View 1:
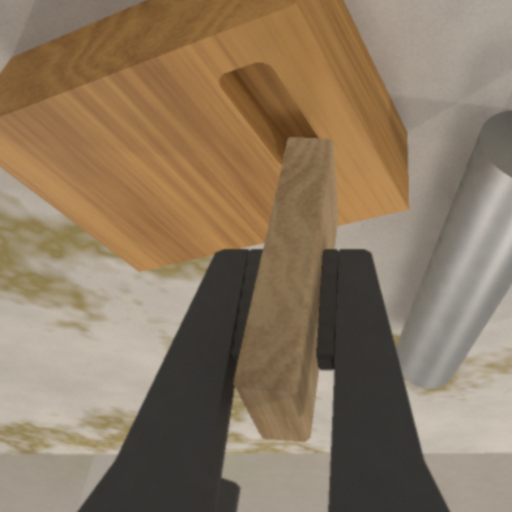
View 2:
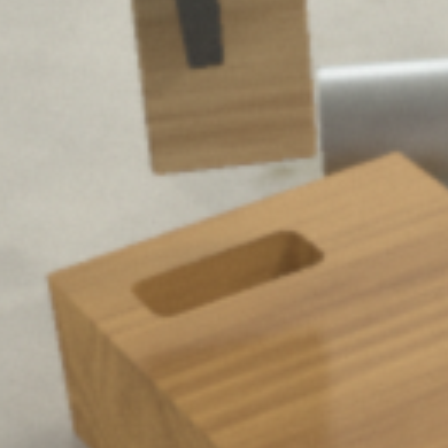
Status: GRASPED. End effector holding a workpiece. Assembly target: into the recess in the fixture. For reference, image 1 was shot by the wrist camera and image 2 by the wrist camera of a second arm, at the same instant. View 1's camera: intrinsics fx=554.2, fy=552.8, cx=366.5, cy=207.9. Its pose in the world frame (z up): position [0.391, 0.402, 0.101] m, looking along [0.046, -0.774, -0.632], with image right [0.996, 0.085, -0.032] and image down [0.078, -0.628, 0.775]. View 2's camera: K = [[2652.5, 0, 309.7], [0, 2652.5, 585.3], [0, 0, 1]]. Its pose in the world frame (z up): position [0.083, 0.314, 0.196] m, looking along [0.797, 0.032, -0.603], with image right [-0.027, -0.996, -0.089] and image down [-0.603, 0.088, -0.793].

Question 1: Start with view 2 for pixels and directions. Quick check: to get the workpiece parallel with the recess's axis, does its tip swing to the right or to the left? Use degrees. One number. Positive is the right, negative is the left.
+1
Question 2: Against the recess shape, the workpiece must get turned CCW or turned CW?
CCW
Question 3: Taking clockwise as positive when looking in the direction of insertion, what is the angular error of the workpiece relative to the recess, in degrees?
23°
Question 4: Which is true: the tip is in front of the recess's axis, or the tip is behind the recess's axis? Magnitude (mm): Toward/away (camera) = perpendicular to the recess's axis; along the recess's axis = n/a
Behind, 8.3 mm
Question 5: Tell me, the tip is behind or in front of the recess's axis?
Behind
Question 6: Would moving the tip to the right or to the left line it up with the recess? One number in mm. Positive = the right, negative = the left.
-2.5
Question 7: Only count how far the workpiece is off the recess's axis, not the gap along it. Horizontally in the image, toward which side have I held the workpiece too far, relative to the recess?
The right.
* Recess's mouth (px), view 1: (275, 119)
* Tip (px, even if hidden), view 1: (315, 179)
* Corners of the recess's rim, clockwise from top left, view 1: (212, 77), (266, 58), (330, 155), (283, 169)
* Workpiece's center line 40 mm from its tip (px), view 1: (276, 411)
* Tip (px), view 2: (233, 154)
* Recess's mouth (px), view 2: (228, 272)
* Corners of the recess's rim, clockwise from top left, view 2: (124, 285), (292, 226), (332, 259), (161, 321)
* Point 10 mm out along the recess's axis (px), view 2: (219, 203)
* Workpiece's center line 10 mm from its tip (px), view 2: (226, 84)
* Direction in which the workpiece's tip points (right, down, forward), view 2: [0.07, 0.77, 0.63]
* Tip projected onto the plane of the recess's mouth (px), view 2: (243, 238)
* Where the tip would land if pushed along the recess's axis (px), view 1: (321, 131)
